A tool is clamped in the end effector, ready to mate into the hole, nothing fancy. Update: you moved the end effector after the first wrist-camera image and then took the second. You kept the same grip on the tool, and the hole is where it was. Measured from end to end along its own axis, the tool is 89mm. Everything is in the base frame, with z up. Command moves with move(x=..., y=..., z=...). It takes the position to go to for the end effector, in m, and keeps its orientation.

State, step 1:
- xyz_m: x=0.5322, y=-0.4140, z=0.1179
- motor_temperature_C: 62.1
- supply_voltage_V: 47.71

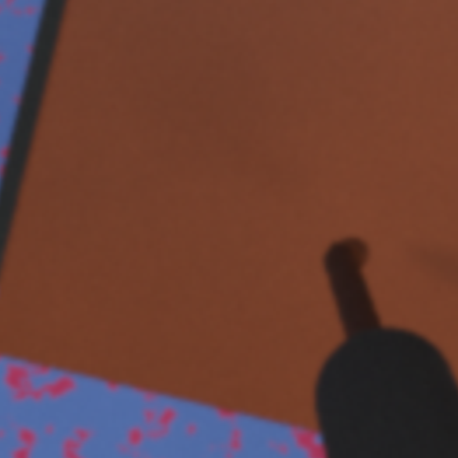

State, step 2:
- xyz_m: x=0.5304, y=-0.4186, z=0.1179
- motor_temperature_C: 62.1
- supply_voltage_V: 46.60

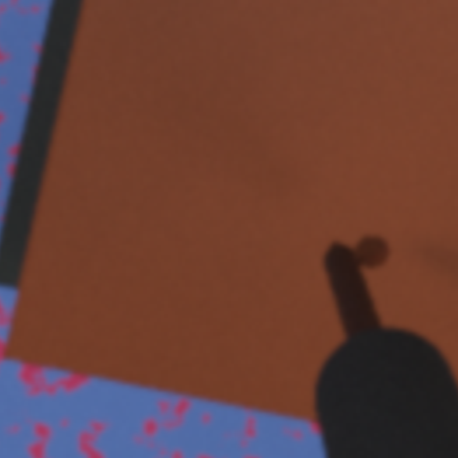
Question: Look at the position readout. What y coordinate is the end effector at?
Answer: -0.4186
